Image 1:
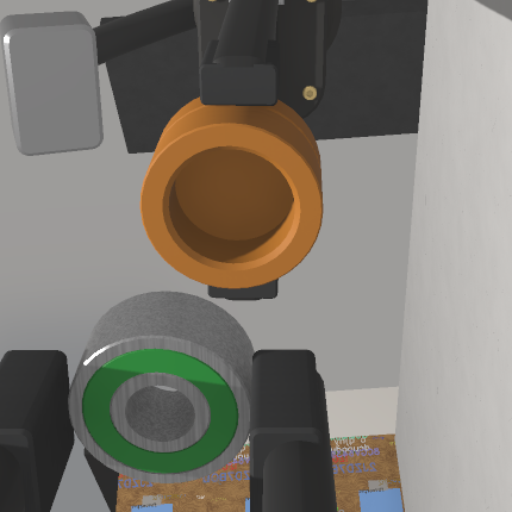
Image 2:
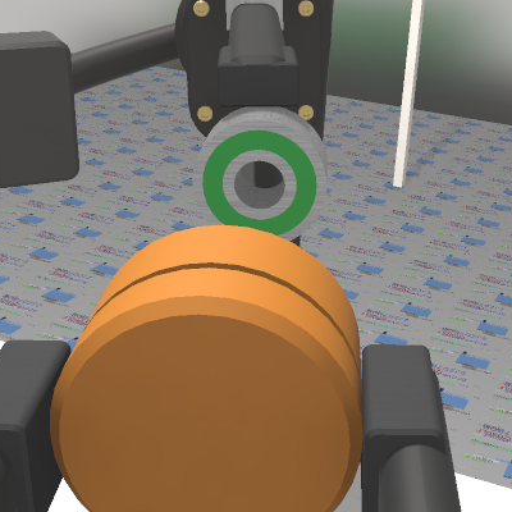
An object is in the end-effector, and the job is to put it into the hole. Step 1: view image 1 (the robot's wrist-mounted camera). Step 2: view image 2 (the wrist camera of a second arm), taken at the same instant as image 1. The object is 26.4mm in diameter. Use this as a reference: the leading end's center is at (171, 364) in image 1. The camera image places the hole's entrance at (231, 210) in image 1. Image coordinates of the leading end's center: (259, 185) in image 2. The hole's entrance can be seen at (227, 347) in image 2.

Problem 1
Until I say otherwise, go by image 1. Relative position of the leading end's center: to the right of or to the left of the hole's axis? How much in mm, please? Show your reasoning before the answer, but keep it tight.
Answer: Leading end at (171, 364), hole at (231, 210)
Gap along the axis ≈ 54.8 mm
Pushed straight in, it lands at (205, 211)
Its miss has a component of 25.5 px to the left
Scale that way ≈ 4.79 px/mm
Offset = 25.5 / 4.79 = 5.3 mm
Answer: Left, 5.3 mm
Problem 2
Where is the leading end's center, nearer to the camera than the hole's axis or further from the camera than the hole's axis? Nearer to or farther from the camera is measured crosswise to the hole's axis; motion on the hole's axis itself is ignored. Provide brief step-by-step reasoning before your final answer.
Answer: Image 1: leading end at (171, 364), hole at (231, 210)
Image 2: leading end at (259, 185), hole at (227, 347)
Let g be the gap along the axis, d the offset away from image 1's camera, and s the offset to the right in image 1
s ≈ -5.3 mm
In image 1 it looks 25.0 mm out along the axis: 0.44 g + 0.9 d + 0.03 s = 25.0
In image 2 it looks -1.0 mm across the axis (right is positive): 0.91 d + 0.42 s = -1.0
Solving: g = 54.4 mm, d = 1.3 mm
Answer: Further
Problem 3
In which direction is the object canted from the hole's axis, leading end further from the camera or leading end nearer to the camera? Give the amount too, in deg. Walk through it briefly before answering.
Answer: Leading end at (171, 364)
10 mm back along its center line: (162, 405)
If it were straight, that would be at (162, 405)
The difference has a component of 0.0 px further from the camera
At about 5.54 px/mm, that's 0.0 / 5.54 = 0.0 mm
Its back end leans asin(0.0 / 10) = 0° that way
Answer: 0 degrees
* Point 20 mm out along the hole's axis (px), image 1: (223, 256)
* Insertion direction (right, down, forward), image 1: [0.02, -0.45, 0.89]
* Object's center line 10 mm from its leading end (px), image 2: (263, 168)
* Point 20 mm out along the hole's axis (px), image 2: (241, 287)
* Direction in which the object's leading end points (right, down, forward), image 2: [0.00, 0.35, -0.94]
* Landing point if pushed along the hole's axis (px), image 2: (227, 313)
